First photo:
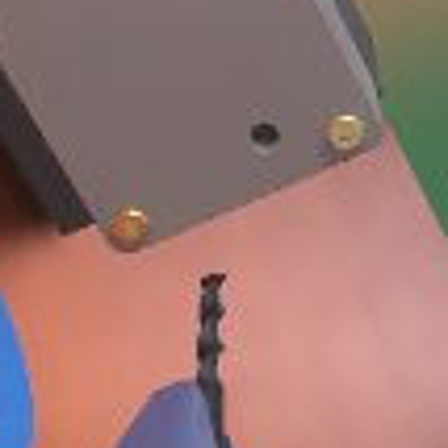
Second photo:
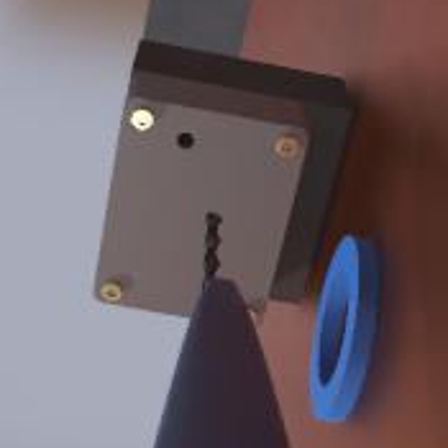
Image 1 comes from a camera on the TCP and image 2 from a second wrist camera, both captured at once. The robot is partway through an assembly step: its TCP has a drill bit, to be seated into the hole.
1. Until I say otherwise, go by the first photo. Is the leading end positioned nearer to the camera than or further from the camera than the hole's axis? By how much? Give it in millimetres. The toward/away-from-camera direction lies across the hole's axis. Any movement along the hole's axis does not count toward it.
4 mm further
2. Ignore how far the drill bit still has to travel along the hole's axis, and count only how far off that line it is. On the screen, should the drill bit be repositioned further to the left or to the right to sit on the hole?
It should be repositioned further to the right.
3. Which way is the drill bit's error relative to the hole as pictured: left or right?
Left
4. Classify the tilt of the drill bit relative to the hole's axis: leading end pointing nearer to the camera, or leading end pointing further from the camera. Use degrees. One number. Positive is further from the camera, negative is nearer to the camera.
1
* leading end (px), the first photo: (213, 279)
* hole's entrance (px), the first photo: (264, 137)
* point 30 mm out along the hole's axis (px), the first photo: (268, 227)
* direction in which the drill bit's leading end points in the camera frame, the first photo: [0.00, -0.40, 0.92]
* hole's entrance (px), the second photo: (185, 140)
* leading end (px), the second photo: (214, 216)
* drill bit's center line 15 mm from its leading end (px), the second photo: (212, 250)
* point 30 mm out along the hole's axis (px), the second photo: (179, 192)
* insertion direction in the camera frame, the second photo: [0.00, -0.38, 0.93]
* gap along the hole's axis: 38 mm
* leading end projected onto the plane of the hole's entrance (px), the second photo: (217, 147)
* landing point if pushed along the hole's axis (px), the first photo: (215, 157)
